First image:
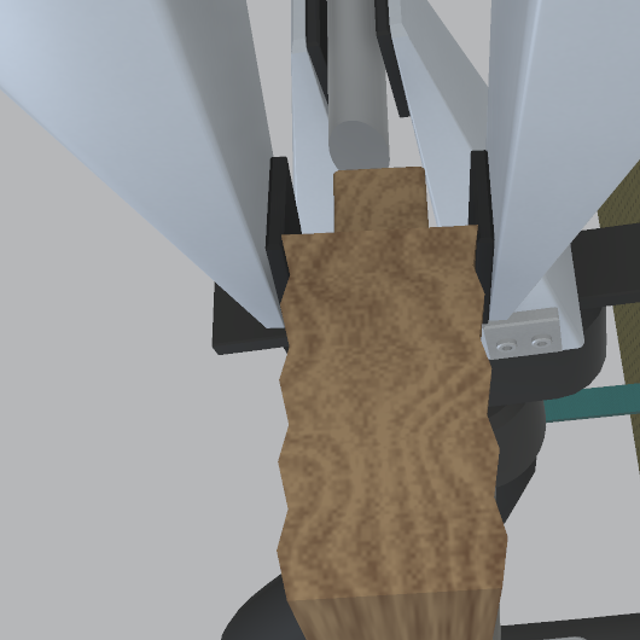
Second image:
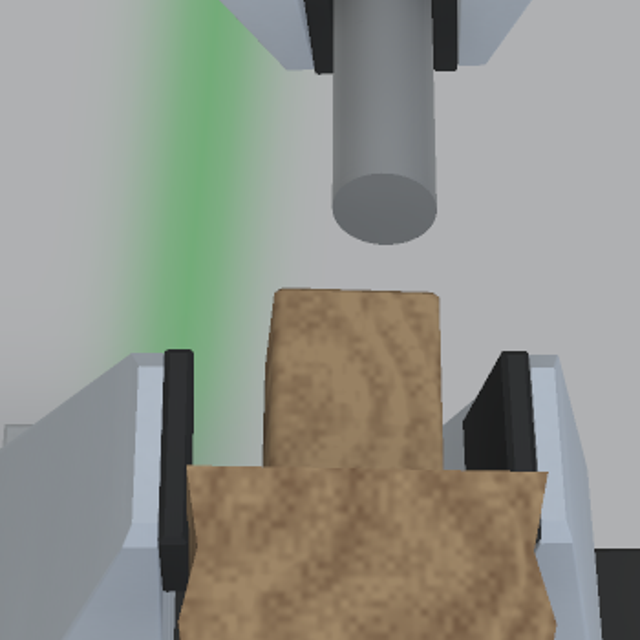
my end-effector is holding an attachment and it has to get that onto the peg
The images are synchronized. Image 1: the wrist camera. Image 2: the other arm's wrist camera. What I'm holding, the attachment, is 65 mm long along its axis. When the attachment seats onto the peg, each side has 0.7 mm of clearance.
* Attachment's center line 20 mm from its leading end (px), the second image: [346, 564]
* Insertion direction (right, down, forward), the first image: [-0.06, -0.86, 0.50]
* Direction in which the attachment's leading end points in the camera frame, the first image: [-0.06, -0.87, 0.49]
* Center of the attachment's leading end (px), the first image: [382, 207]
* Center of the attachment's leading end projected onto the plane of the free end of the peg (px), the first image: [379, 150]
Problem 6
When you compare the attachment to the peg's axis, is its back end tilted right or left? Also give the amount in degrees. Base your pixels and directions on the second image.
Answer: 0°
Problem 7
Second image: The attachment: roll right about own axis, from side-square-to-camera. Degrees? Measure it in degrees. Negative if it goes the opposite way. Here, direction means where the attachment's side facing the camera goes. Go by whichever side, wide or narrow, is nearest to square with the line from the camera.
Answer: 5
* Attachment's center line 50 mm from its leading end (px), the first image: [395, 515]
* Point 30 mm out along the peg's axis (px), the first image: [364, 313]
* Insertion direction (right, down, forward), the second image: [-0.01, -0.89, 0.46]
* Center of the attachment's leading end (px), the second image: [347, 331]
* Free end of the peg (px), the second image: [384, 210]
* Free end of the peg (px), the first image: [359, 153]
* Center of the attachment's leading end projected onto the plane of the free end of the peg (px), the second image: [348, 211]
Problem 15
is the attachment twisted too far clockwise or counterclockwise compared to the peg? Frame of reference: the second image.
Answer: clockwise
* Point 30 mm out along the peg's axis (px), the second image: [387, 548]
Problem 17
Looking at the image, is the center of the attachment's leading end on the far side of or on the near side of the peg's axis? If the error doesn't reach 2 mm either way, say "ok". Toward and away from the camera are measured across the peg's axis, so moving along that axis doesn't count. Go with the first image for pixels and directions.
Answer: ok
